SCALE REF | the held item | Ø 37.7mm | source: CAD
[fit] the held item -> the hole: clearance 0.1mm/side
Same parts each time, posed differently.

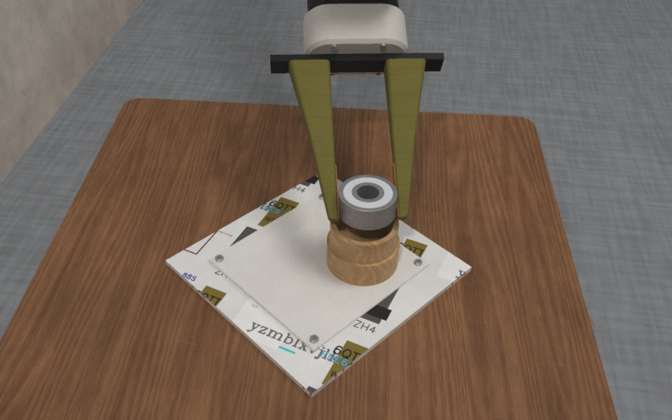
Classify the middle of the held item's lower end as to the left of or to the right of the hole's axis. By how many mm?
Right, 1.2 mm

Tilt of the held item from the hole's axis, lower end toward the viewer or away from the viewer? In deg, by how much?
Toward, 1 deg

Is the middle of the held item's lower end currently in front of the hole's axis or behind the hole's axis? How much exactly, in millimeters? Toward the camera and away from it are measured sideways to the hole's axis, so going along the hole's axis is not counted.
Behind, 2.3 mm

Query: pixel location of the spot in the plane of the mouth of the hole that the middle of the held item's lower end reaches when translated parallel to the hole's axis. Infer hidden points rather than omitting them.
(366, 219)

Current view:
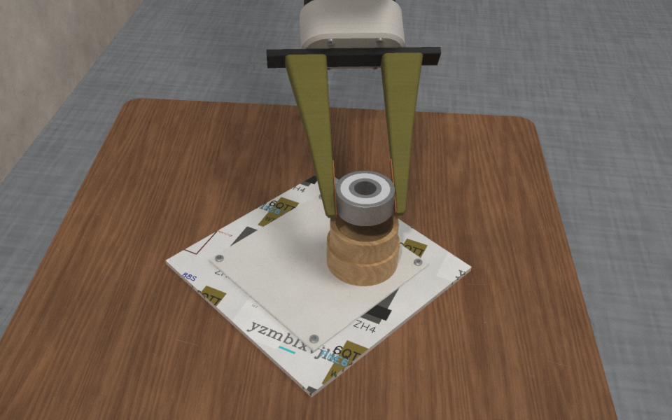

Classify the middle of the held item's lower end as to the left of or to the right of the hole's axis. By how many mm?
Left, 0.6 mm

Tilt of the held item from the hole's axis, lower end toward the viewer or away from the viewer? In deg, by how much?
Toward, 1 deg

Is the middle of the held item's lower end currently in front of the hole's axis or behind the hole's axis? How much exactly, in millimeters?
Behind, 4.2 mm

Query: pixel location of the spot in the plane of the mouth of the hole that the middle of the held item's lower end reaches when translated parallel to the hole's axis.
(363, 217)
